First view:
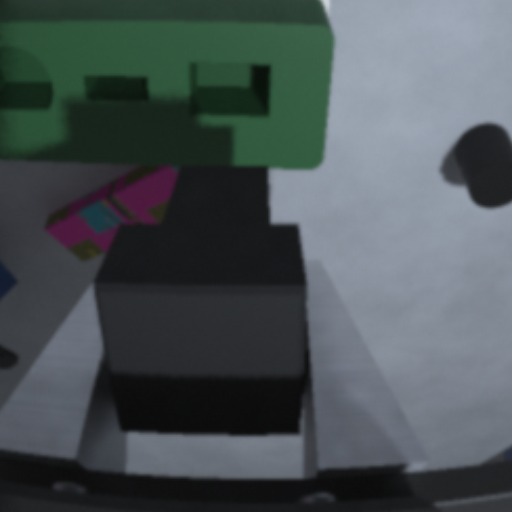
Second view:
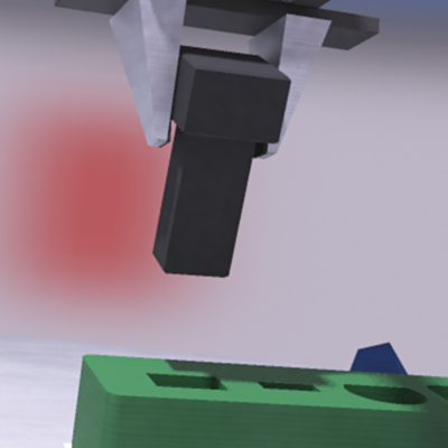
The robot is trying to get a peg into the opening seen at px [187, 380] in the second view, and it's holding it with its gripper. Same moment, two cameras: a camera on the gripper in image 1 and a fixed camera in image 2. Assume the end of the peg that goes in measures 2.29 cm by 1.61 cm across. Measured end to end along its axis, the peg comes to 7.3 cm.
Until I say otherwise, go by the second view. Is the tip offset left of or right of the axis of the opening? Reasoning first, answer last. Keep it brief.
Tip at (189, 267), opening at (187, 380)
Gap along the axis ≈ 35.1 mm
Pushed straight in, it lands at (176, 370)
Its miss has a component of 12.9 px left
Scale that way ≈ 3.0 px/mm
Offset = 12.9 / 3.0 = 4.3 mm
=> left

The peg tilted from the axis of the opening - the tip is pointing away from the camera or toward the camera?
away

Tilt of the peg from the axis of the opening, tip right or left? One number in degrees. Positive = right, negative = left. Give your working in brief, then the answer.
Tip at (189, 267)
50 mm back along its center line: (217, 126)
If it were straight, that would be at (209, 121)
The difference has a component of 8.7 px right
At about 3.01 px/mm, that's 8.7 / 3.01 = 2.9 mm
Its rear end leans asin(2.9 / 50) = 3° that way, so its tip points left
=> -3

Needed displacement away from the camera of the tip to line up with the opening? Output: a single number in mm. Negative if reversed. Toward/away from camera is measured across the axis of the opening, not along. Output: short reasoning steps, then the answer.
The second view: tip at (189, 267), opening at (187, 380)
The first view: tip at (225, 192), opening at (229, 90)
Let g be the gap along the axis, d the offset away from the second view's camera, and s the offset to the right in the second view
s ≈ -4.3 mm
In the second view it looks 37.1 mm out along the axis: 0.97 g + 0.24 d = 37.1
In the first view it looks 27.1 mm out along the axis: 0.43 g + 0.89 d - 0.17 s = 27.1
Solving: g = 35.1 mm, d = 12.7 mm
=> -12.7
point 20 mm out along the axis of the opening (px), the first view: (226, 121)
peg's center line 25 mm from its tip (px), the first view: (219, 235)
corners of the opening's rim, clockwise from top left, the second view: (145, 371), (215, 375), (230, 390), (158, 386)
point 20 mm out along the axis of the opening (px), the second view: (195, 320)
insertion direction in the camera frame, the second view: [-0.13, 0.99, 0.04]
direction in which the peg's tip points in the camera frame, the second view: [-0.19, 0.96, 0.23]
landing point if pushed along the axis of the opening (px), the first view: (231, 128)

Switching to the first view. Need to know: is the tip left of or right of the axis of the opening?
right

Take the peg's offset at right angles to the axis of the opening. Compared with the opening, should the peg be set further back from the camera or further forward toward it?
Further forward

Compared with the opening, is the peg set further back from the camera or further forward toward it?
Further back
